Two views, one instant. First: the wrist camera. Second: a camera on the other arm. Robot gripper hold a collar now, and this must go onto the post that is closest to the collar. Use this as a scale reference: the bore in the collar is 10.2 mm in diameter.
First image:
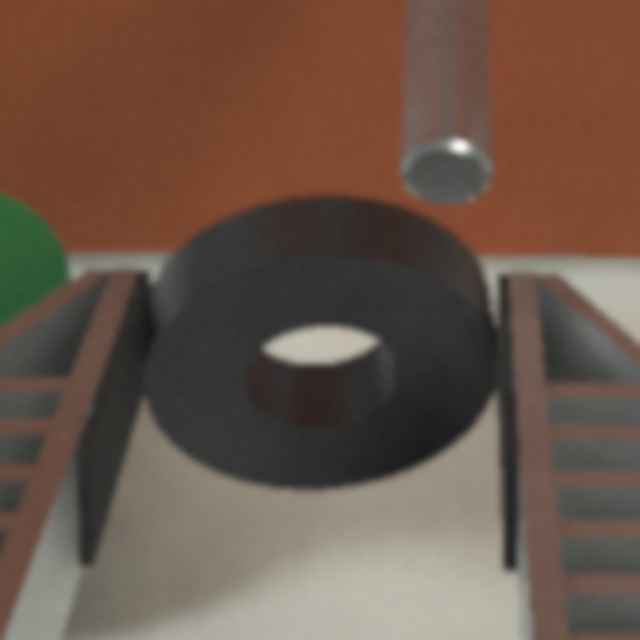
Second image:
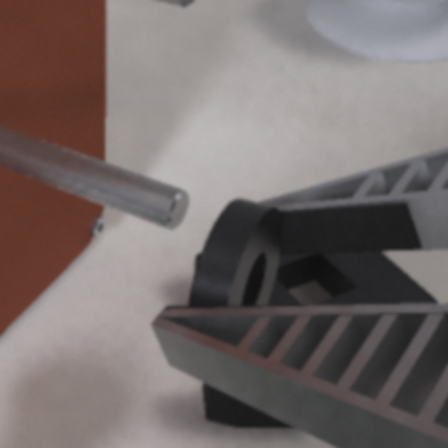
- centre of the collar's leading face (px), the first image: [319, 313]
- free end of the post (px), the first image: [446, 177]
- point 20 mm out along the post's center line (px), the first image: [444, 410]
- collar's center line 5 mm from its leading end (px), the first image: [322, 372]
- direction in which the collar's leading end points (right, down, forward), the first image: [-0.08, -0.60, 0.80]
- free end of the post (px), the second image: [180, 210]
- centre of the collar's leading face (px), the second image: [217, 275]
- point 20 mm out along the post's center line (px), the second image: [302, 255]
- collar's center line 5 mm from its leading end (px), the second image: [250, 285]
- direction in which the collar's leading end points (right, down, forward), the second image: [-0.85, -0.26, 0.47]
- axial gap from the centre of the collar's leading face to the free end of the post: 10.8 mm
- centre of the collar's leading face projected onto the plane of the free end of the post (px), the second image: [151, 250]
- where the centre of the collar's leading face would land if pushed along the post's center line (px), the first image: [326, 193]

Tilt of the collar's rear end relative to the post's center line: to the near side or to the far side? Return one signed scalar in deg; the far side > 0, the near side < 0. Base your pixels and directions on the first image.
-2

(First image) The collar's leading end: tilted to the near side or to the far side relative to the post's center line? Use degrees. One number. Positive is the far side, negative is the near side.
2

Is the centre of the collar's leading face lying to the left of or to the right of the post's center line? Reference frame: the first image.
left

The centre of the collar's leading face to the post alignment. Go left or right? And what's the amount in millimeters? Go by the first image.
right, 8.5 mm

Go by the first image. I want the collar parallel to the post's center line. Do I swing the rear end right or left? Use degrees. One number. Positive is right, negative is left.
-5

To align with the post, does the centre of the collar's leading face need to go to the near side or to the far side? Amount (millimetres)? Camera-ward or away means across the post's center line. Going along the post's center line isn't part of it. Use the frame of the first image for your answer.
near side, 2.2 mm

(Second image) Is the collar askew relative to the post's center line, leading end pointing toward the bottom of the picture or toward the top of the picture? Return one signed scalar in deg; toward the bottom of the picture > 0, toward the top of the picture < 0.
5

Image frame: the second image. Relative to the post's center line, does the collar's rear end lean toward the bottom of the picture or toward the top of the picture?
up

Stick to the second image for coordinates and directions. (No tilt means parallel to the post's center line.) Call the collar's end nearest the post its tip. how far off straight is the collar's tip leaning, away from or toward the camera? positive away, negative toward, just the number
-3°

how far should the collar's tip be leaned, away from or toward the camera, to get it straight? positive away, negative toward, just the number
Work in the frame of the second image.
+3°
